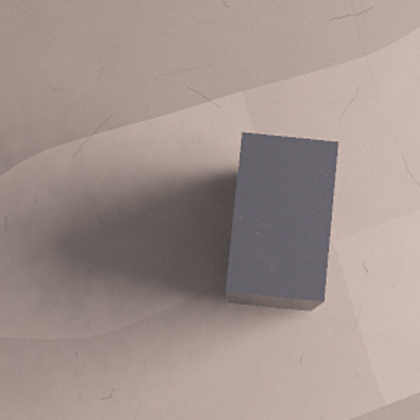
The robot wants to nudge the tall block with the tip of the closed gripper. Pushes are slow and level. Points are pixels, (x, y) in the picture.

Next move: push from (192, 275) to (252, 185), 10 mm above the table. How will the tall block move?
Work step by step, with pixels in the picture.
In the picture, it goes mostly up.
The center of mass is at (279, 228). Projected to the push's height, it's at (276, 236).
The push's line passes left of the center of mass.
Pushing up, left of the center of mass, turns it clockwise.
Answer: It slides, and turns clockwise by about 20° (seen from above).
